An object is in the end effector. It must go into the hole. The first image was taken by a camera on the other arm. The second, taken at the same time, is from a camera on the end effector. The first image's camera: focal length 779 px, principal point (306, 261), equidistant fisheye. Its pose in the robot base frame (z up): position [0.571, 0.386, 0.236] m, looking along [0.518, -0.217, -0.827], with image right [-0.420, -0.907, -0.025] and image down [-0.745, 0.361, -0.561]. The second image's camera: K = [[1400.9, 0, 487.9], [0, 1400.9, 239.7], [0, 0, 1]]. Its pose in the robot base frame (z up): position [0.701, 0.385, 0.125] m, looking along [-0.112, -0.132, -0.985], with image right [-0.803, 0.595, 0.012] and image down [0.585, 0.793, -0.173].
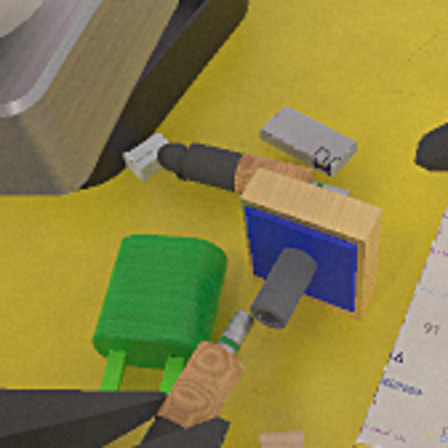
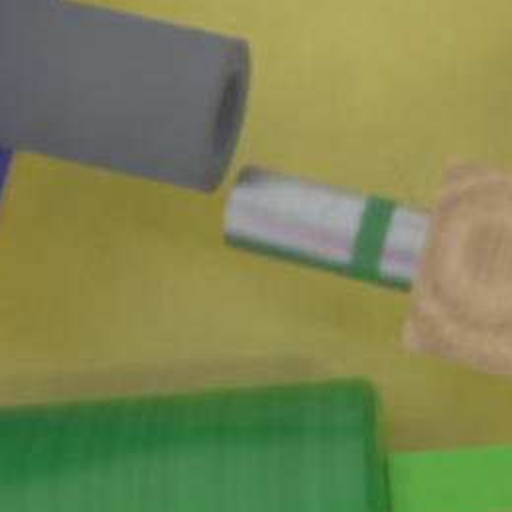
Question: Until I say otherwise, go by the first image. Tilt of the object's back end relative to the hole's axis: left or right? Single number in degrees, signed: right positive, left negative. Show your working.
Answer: Leading end at (245, 317)
30 mm back along its center line: (202, 389)
If it were straight, that would be at (204, 389)
The difference has a component of 1.7 px left
At about 3.07 px/mm, that's 1.7 / 3.07 = 0.6 mm
Its back end leans asin(0.6 / 30) = 1° that way, so its leading end points right
Answer: -1
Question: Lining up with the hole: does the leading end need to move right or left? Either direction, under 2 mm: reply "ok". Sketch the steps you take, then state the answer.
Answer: Leading end at (245, 317), hole at (267, 317)
Gap along the axis ≈ 2.5 mm
Pushed straight in, it lands at (249, 311)
Its miss has a component of 19.0 px left
Scale that way ≈ 2.94 px/mm
Offset = 19.0 / 2.94 = 6.5 mm
Answer: right
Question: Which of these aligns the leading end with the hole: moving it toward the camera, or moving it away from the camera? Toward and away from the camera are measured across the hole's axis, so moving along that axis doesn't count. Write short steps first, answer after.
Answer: The first image: leading end at (245, 317), hole at (267, 317)
The second image: leading end at (236, 204), hole at (227, 116)
Let g be the gap along the axis, d the offset away from the first image's camera, and s the offset to the right in the first image
s ≈ -6.5 mm
In the first image it looks 3.6 mm out along the axis: 0.91 g + 0.42 d + 0.01 s = 3.6
In the second image it looks 7.2 mm across the axis (down is positive): 0.51 d - 0.86 s = 7.2
Solving: g = 2.6 mm, d = 3.2 mm
Answer: toward
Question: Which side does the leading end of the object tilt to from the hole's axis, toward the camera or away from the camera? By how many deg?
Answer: 1° toward
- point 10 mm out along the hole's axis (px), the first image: (254, 340)
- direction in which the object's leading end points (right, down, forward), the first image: [0.44, -0.75, 0.49]
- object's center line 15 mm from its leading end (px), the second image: (405, 247)
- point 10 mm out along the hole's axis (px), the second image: (339, 142)
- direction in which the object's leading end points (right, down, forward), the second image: [-0.97, -0.25, 0.03]
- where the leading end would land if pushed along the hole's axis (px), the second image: (208, 198)
